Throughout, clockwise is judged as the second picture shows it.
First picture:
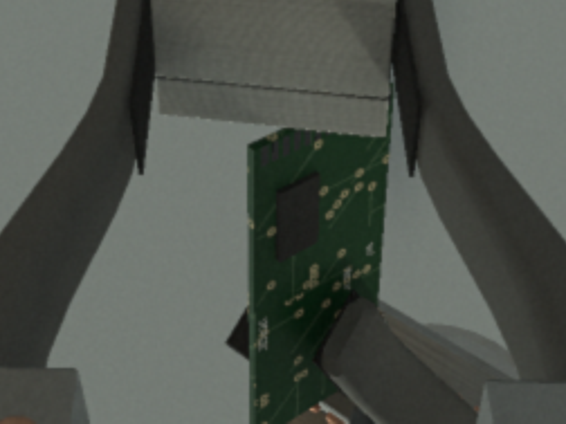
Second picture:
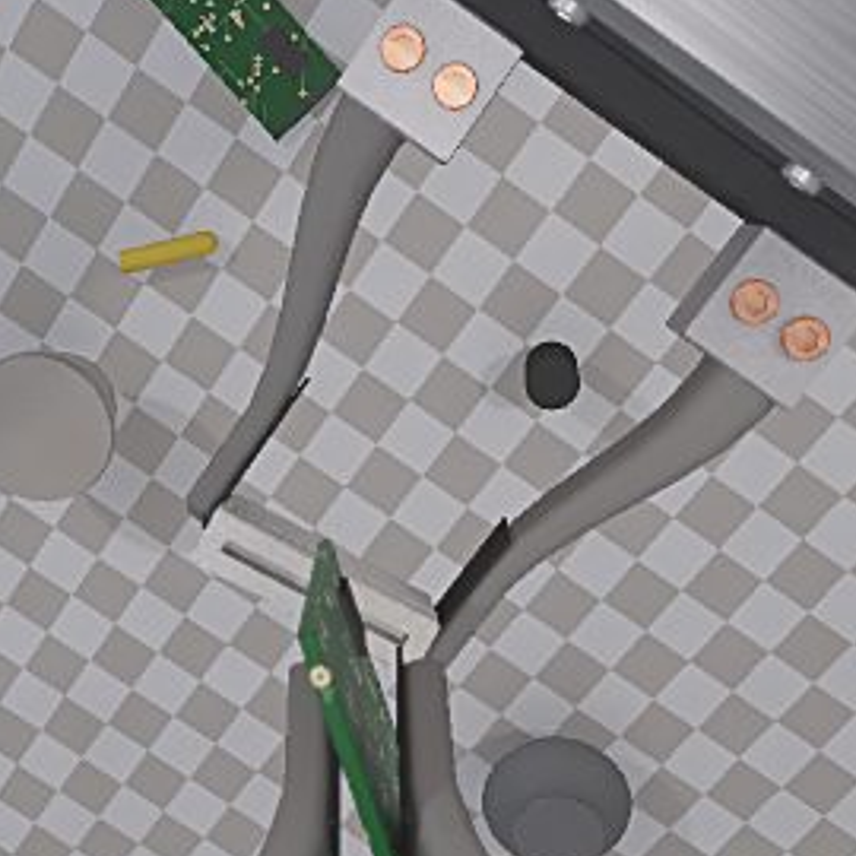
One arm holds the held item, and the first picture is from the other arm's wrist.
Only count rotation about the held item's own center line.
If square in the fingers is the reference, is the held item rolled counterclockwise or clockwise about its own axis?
counterclockwise

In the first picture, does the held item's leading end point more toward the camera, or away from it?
toward
